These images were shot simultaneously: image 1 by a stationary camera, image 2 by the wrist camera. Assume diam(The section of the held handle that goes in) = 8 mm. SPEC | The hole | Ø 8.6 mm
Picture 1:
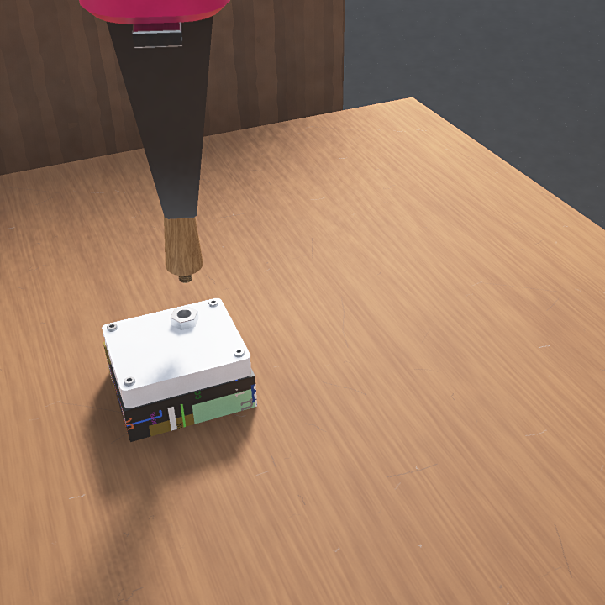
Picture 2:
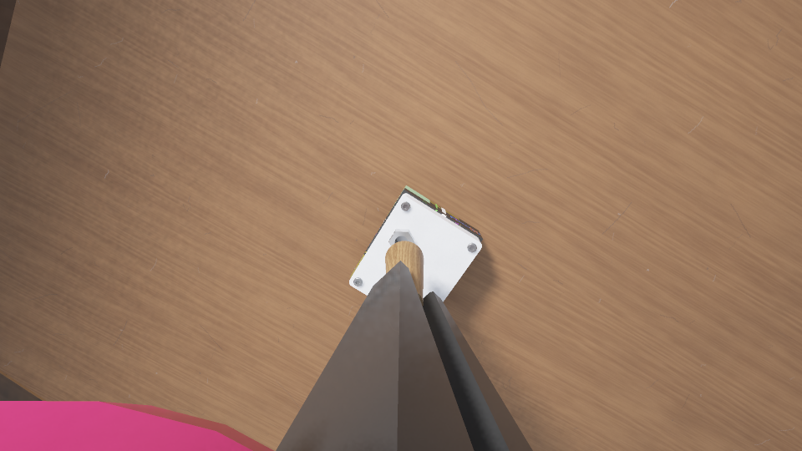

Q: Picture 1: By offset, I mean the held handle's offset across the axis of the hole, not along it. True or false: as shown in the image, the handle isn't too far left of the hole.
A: True

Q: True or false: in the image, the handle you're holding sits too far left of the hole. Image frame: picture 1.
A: False

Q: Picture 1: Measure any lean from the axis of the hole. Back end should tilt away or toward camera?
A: away

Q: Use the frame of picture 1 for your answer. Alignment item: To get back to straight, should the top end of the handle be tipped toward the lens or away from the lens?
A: The top end should be tipped 5.0° away from the lens.

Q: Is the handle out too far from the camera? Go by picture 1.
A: No

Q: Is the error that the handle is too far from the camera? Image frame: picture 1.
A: No
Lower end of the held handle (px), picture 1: (185, 279)
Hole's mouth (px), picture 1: (184, 313)
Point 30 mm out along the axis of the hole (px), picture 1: (178, 271)
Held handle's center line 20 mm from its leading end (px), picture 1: (182, 250)
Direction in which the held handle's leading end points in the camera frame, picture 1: [-0.02, 0.75, 0.66]
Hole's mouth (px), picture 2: (401, 242)
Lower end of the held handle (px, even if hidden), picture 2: (404, 252)
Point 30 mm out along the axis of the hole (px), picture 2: (397, 257)
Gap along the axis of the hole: 25.4 mm
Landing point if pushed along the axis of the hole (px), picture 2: (407, 240)
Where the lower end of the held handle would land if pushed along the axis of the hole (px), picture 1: (190, 314)
